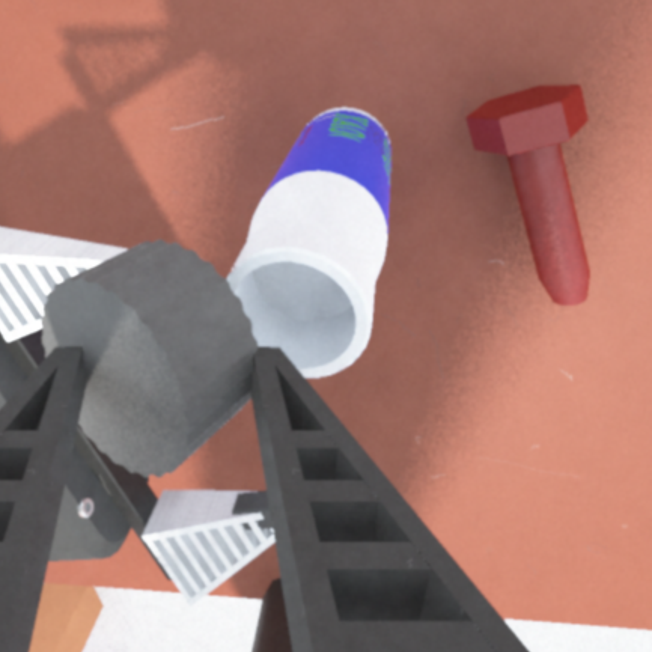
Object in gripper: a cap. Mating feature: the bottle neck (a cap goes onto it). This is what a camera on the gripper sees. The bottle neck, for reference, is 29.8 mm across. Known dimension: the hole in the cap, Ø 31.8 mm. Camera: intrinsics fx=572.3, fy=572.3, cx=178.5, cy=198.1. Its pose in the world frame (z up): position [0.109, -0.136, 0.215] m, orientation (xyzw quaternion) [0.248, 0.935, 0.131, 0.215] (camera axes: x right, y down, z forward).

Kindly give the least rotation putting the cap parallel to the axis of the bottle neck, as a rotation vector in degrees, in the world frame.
[-12, -18, 0]

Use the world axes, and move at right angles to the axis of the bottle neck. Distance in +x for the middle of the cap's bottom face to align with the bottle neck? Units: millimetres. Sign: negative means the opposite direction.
-17.8

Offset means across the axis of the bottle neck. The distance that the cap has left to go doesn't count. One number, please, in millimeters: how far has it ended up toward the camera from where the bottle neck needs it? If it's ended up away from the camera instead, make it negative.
-8.0 mm

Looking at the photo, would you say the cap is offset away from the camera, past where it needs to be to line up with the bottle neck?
Yes

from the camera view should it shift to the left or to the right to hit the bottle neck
to the right

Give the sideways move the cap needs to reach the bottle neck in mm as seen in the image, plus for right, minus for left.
+18.7 mm

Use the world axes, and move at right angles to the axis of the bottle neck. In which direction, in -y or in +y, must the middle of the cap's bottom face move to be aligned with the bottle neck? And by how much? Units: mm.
+y, 9.8 mm

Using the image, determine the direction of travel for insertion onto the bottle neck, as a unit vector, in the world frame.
[0.00, 0.00, -1.00]

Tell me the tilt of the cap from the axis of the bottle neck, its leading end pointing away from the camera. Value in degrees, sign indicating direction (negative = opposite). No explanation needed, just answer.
-7

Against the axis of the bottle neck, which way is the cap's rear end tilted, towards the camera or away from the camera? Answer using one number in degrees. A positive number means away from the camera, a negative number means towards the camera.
7

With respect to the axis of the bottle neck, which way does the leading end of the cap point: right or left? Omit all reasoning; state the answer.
right

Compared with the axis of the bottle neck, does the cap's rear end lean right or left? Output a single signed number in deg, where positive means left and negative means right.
20

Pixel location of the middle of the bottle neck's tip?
[292, 316]

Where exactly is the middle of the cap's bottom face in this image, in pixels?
[180, 329]

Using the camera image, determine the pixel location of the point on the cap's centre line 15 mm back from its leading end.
[125, 366]

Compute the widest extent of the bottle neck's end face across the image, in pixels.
148 px

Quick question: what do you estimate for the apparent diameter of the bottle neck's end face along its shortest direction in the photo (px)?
121 px

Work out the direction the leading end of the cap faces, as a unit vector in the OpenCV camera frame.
[0.66, -0.28, 0.70]

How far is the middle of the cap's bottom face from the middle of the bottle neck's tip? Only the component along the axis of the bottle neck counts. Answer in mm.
9.1 mm

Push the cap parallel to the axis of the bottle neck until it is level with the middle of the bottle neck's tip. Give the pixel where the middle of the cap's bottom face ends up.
[194, 305]

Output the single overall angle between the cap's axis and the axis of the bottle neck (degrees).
21°
